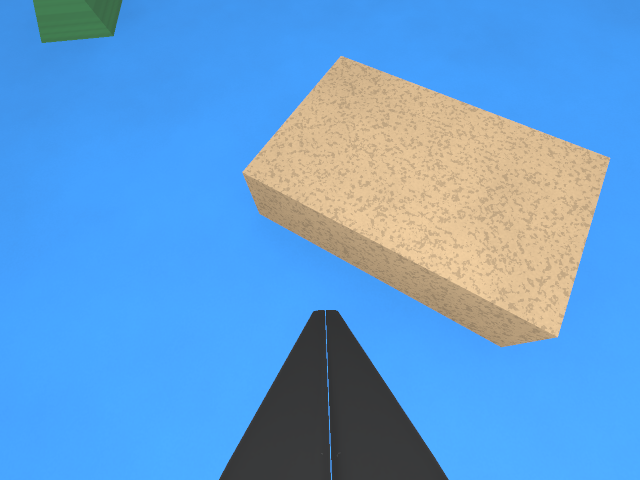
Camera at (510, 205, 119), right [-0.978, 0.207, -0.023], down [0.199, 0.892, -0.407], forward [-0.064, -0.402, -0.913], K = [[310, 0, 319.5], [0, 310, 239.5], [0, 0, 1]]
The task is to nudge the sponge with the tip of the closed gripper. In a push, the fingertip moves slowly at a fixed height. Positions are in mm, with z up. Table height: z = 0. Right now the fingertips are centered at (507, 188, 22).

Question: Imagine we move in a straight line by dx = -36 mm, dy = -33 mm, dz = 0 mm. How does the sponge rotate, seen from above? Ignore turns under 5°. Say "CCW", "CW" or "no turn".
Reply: no turn

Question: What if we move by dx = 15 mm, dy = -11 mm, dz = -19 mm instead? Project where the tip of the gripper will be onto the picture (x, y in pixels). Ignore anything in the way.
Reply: (281, 304)

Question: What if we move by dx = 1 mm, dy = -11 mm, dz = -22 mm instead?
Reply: (316, 297)
